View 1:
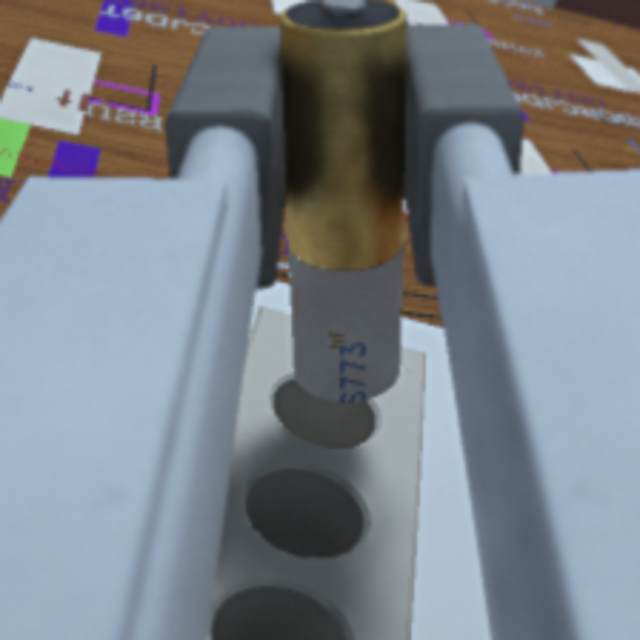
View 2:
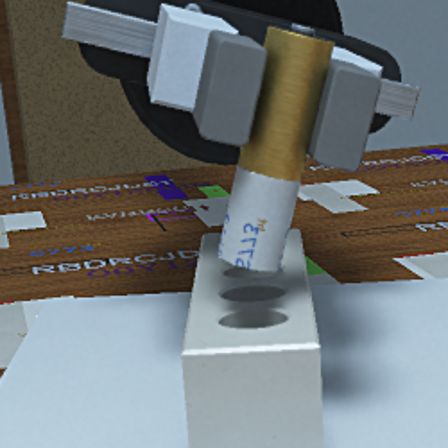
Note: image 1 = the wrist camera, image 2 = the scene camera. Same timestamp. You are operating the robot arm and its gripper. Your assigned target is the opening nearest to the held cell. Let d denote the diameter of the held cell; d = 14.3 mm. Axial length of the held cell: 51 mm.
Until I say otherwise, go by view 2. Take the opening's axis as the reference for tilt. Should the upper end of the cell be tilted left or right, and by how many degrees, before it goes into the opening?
Left, 16 degrees

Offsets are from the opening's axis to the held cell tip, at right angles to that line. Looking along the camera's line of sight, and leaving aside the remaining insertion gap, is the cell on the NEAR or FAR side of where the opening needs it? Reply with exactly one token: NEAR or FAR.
FAR
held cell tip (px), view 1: (347, 370)
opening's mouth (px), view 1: (325, 408)
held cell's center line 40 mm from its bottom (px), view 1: (344, 94)
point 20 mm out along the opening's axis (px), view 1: (365, 300)
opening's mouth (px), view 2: (253, 317)
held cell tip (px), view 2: (248, 262)
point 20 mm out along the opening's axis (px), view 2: (247, 228)
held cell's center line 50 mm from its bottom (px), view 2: (301, 33)
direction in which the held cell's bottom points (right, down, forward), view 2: [-0.23, 0.91, 0.35]
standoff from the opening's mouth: 11.3 mm
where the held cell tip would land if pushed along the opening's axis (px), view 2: (251, 311)
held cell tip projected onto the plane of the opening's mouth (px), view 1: (324, 429)
